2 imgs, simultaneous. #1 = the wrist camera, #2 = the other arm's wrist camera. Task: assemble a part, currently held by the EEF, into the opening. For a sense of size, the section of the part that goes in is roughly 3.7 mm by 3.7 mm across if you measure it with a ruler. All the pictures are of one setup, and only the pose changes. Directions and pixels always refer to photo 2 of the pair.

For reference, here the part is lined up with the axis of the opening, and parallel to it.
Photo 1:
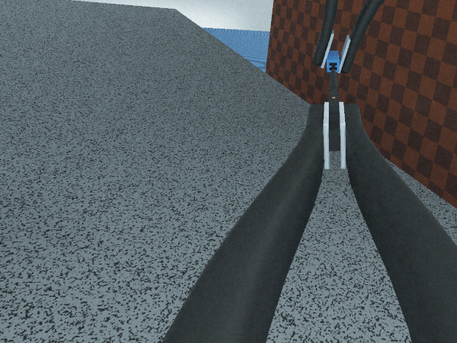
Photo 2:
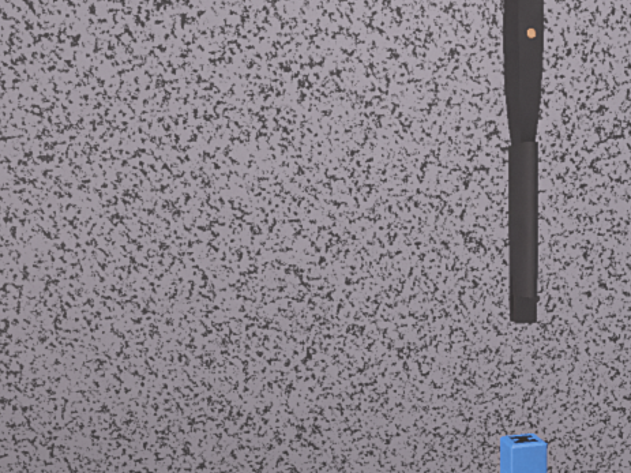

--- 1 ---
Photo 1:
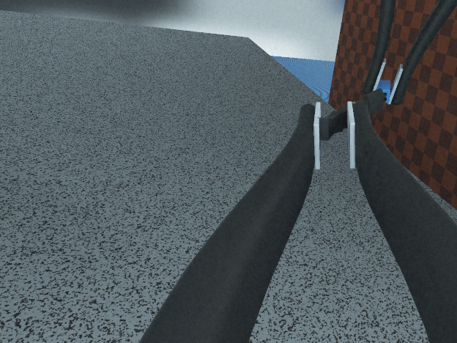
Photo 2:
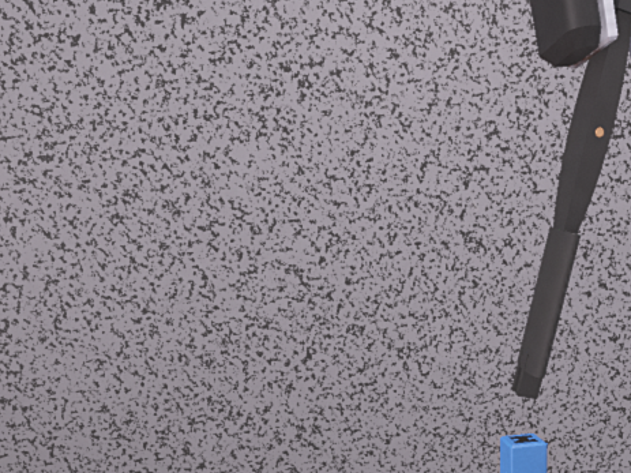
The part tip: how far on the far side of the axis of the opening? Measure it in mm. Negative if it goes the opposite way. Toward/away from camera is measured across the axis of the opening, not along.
-1.4
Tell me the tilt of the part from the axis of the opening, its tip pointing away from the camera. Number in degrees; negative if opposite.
+2
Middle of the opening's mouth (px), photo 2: (523, 439)

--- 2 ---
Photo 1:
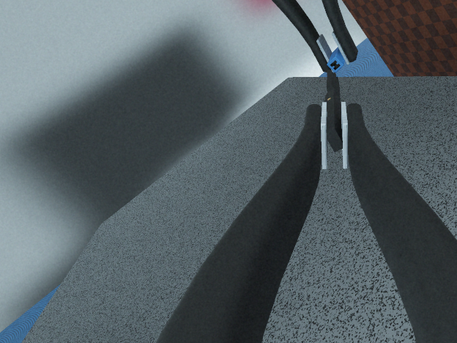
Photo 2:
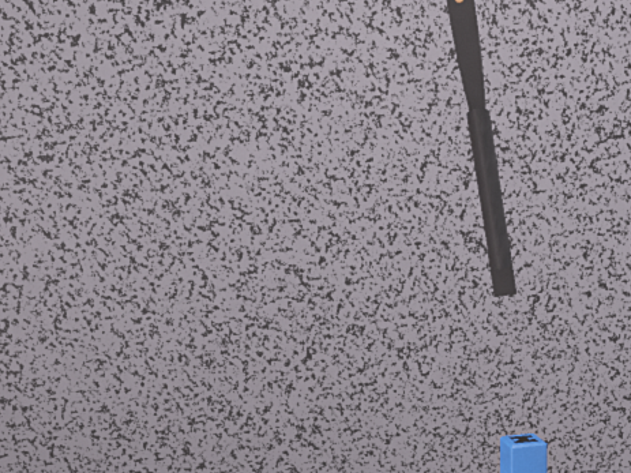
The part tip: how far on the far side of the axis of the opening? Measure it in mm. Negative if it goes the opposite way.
-1.2
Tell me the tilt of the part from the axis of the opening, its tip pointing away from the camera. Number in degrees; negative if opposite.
0
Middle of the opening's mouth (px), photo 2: (523, 439)

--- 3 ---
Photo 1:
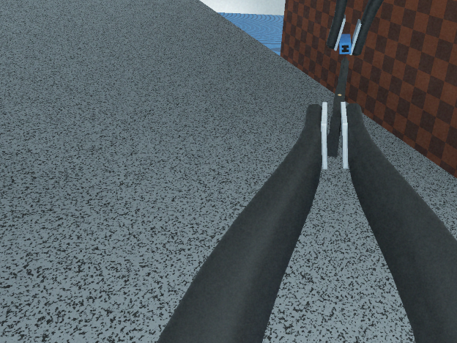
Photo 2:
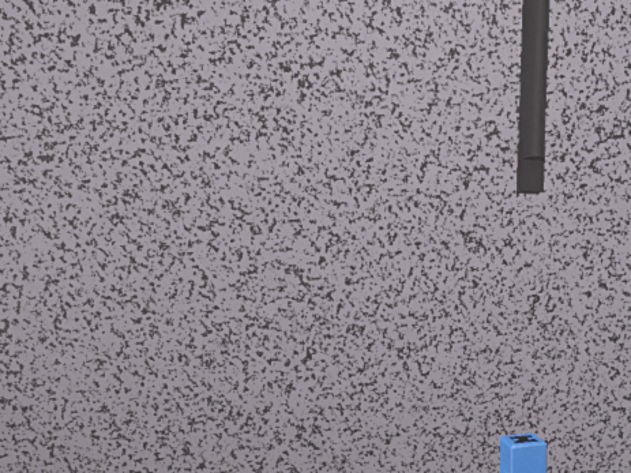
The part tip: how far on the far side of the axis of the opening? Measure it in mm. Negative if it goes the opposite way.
-2.7
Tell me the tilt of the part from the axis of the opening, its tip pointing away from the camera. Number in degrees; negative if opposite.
-5
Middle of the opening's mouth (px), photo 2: (523, 439)

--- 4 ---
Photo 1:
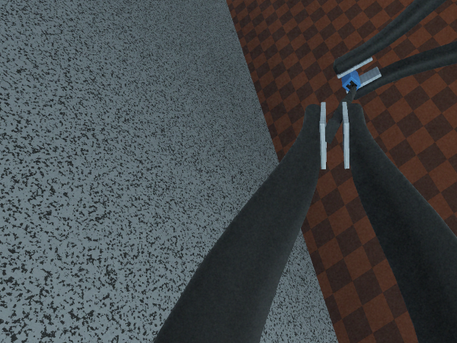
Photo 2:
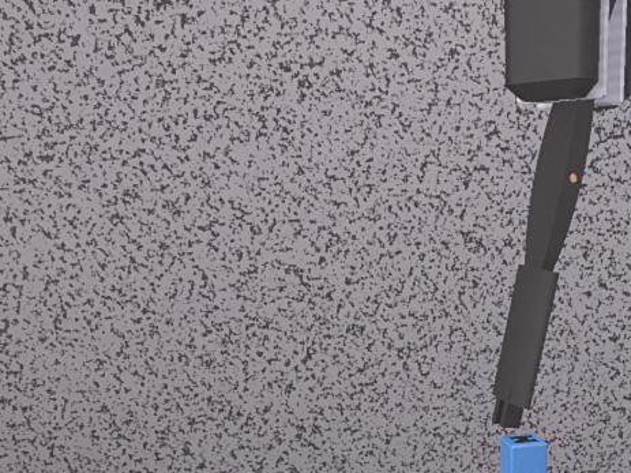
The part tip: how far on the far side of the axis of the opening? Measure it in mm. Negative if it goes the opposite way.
+1.9
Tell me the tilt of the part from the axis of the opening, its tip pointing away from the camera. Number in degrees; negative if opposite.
-3
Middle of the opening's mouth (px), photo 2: (523, 439)

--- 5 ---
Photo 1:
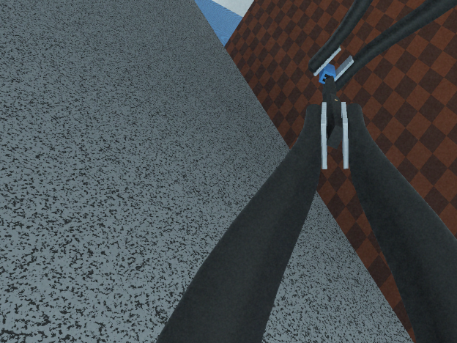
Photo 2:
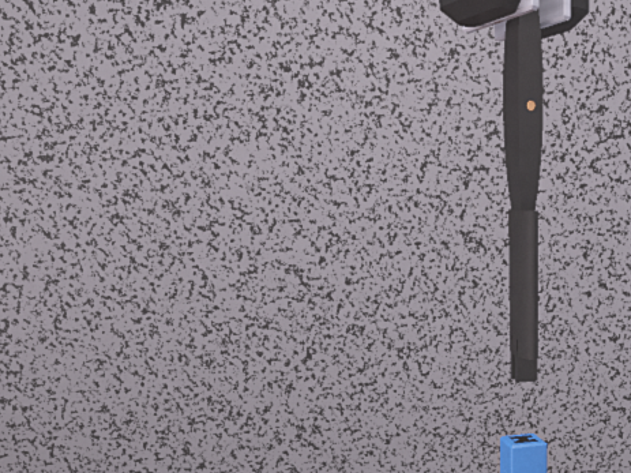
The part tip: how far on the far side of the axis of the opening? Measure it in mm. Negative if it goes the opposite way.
-0.1
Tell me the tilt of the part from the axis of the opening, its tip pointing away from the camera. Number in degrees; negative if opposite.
+2
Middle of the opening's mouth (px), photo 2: (523, 439)
